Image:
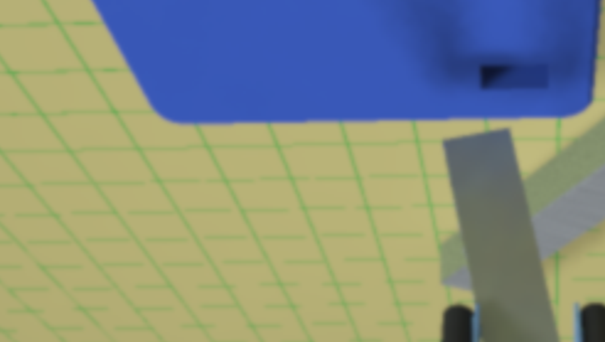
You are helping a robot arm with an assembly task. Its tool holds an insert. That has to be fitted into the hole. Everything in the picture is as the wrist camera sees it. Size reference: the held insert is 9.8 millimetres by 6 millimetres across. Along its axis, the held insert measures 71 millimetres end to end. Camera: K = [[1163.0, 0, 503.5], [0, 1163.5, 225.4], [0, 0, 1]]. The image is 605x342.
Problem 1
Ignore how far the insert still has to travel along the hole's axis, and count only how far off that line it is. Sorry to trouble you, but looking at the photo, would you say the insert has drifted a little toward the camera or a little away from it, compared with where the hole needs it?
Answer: toward
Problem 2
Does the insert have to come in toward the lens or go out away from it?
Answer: out
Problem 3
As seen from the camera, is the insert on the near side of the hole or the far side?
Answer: near
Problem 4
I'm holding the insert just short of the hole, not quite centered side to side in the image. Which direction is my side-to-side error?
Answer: Leftward.
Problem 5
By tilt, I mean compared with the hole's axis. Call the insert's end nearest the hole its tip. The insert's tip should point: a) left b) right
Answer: b
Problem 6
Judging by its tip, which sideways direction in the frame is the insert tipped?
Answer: Left
